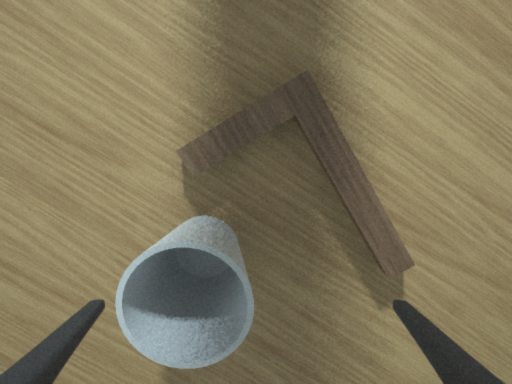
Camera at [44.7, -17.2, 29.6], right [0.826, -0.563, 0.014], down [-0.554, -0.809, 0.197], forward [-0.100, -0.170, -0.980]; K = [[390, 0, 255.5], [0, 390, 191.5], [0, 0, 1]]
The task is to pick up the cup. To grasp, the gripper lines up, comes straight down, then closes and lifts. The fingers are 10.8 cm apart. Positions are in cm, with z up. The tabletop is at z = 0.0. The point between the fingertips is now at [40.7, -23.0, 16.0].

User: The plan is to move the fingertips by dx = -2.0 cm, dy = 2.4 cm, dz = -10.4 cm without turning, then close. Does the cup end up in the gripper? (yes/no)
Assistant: no
